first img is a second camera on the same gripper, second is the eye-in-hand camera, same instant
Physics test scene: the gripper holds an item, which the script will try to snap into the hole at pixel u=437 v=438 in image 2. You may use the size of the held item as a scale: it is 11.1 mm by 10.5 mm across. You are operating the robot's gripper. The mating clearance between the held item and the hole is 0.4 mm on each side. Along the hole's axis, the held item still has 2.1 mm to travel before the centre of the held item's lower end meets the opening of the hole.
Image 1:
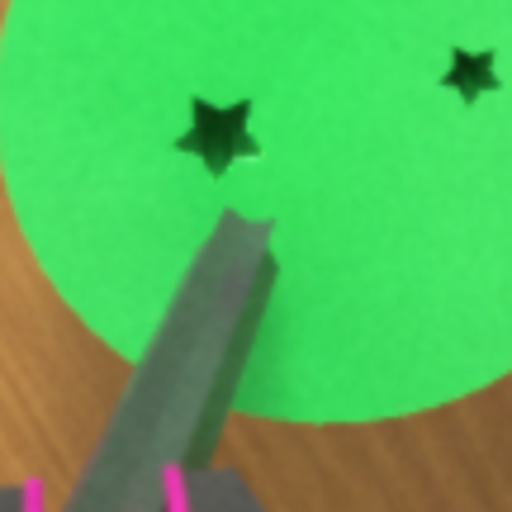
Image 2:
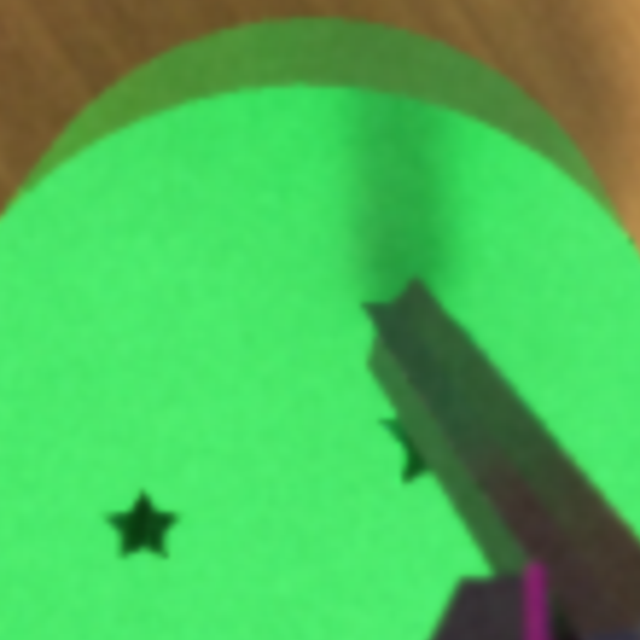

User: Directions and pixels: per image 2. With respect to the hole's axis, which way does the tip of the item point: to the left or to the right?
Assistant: Left

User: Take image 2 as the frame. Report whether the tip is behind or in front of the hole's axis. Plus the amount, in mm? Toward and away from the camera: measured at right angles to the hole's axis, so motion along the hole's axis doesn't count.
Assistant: 14.0 mm in front

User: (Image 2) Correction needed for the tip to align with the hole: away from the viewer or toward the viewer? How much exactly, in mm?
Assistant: 14.0 mm away

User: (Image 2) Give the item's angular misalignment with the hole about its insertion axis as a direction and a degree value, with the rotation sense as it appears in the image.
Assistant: clockwise 11 deg

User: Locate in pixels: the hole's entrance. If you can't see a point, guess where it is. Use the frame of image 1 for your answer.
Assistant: (218, 137)

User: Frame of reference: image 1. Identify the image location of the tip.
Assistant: (243, 242)

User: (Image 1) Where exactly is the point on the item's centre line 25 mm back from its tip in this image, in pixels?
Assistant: (214, 308)

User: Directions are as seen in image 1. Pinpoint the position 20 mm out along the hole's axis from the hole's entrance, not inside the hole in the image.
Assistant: (219, 175)

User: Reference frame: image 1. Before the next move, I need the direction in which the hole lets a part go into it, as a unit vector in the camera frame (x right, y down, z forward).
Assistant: [0.08, -0.22, 0.97]

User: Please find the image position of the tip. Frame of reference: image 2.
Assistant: (404, 325)

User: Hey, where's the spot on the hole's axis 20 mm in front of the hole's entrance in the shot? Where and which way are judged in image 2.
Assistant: (446, 506)

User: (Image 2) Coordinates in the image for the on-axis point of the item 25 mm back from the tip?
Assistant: (451, 390)

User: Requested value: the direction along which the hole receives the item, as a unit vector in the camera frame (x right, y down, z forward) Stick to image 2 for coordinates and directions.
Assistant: [-0.12, -0.18, 0.98]

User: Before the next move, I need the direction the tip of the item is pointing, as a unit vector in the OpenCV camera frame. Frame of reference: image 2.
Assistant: [-0.27, -0.15, 0.95]

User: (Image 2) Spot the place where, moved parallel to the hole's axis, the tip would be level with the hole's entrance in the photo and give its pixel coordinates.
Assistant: (403, 319)

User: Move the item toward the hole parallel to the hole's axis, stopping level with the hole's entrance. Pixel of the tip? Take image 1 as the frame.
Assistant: (242, 237)

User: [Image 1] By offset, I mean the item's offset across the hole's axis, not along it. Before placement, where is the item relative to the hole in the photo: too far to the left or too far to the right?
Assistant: It's too far to the right.

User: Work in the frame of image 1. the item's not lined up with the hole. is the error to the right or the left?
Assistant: to the right
